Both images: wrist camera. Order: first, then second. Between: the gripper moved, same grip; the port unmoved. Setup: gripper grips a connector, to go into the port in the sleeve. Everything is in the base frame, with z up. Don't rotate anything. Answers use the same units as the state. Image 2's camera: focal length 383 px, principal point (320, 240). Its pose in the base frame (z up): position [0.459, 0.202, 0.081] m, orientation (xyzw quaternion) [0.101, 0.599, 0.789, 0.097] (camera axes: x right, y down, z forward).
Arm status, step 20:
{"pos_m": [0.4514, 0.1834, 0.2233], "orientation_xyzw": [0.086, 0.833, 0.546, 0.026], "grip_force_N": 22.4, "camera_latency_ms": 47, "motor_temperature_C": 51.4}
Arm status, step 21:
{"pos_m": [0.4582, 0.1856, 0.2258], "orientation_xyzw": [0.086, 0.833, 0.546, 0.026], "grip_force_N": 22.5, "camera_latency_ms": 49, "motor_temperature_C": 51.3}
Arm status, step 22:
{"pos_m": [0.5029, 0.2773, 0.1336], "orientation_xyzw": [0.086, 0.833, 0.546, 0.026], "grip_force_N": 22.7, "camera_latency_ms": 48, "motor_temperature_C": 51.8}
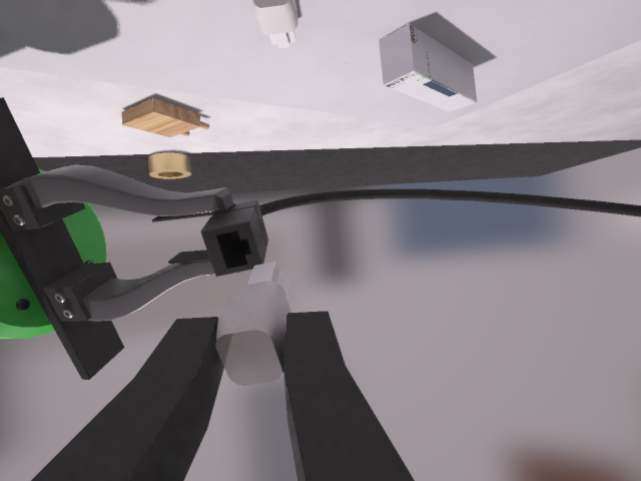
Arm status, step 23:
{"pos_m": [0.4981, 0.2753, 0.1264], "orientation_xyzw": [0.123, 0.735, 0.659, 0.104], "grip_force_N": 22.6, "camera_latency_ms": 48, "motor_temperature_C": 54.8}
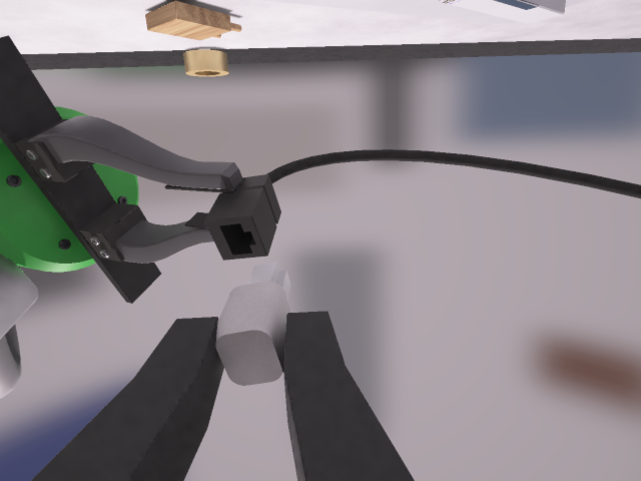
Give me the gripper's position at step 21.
[0.4582, 0.1856, 0.2258]
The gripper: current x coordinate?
0.4981
